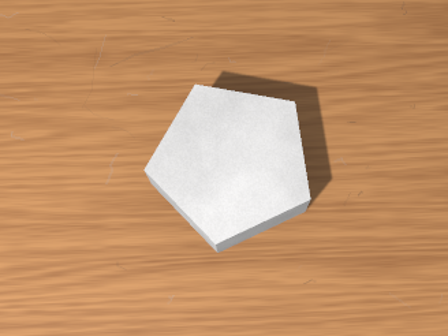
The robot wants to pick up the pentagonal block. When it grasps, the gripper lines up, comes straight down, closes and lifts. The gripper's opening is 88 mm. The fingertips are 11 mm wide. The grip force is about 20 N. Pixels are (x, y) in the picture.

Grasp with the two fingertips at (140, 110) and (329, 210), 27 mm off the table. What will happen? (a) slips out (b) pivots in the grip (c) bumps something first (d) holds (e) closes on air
e
